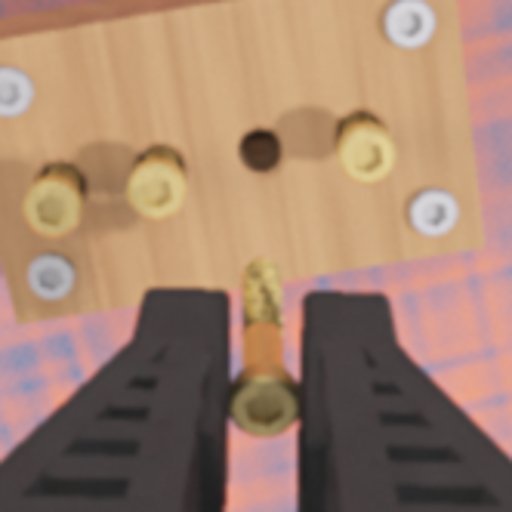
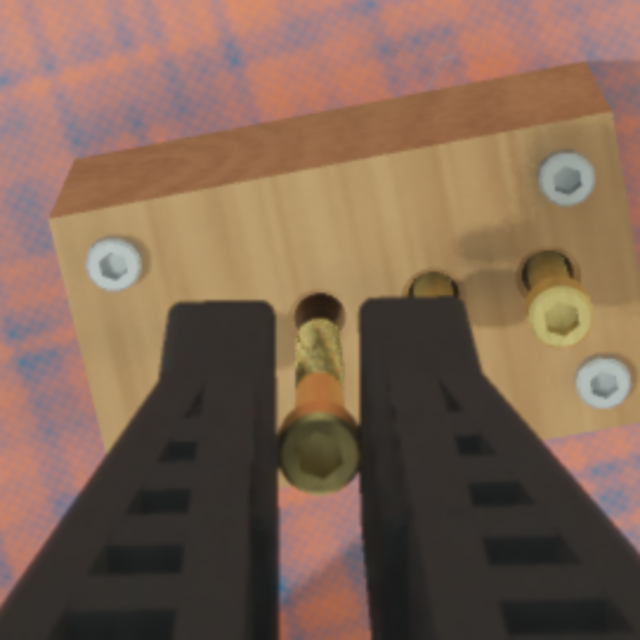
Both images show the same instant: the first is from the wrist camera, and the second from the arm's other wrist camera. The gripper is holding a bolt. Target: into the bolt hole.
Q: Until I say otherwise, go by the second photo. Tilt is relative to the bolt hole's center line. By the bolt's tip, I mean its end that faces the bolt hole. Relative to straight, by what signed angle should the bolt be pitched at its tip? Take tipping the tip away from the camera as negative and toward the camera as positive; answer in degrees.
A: +7°
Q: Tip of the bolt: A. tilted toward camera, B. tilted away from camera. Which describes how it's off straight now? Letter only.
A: B
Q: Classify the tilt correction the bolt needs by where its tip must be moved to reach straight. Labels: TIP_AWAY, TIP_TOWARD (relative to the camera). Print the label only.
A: TIP_TOWARD
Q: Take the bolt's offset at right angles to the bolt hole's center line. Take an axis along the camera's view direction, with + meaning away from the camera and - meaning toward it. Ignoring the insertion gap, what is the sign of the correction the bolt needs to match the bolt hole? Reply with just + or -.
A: +
